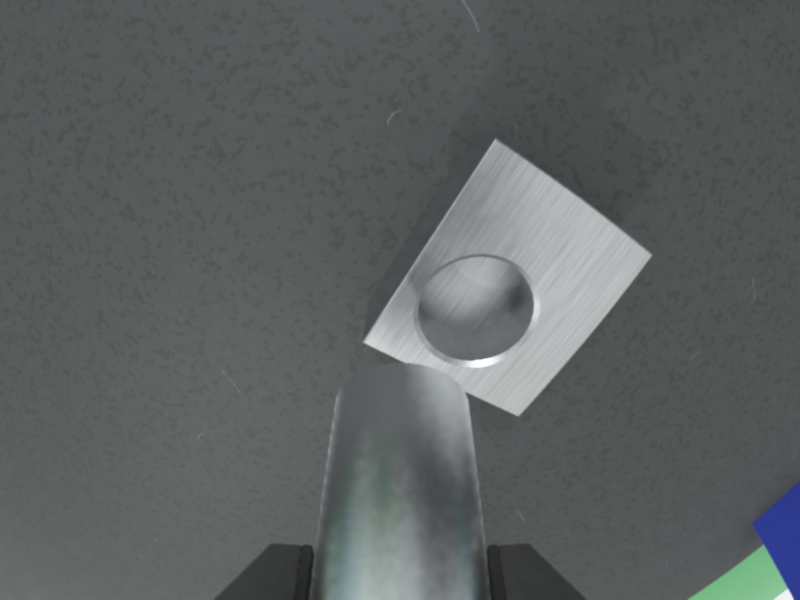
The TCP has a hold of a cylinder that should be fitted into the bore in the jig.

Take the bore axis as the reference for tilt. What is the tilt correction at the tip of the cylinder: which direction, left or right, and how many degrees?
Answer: Left, 2.0°
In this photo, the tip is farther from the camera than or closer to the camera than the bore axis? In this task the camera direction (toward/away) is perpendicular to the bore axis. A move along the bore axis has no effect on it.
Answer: farther
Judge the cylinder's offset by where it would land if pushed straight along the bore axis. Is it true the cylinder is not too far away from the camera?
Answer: No
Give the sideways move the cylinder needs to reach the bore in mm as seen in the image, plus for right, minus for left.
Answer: +22 mm
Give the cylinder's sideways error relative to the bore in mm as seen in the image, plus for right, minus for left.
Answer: -22 mm
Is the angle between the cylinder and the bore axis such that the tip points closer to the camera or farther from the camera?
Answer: closer
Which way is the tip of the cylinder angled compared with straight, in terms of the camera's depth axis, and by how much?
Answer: Toward the camera, 8.2°
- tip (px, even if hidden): (401, 404)
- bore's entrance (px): (477, 314)
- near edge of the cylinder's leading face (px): (391, 363)
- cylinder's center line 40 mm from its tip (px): (400, 569)
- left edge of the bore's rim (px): (419, 323)
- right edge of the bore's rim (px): (535, 305)
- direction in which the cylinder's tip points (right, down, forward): [0.01, -0.57, 0.82]
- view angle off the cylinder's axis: 48.2°
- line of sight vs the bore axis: 30.0°
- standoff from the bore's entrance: 28 mm
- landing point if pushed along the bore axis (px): (401, 341)
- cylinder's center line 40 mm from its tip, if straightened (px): (402, 555)
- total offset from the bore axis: 23 mm
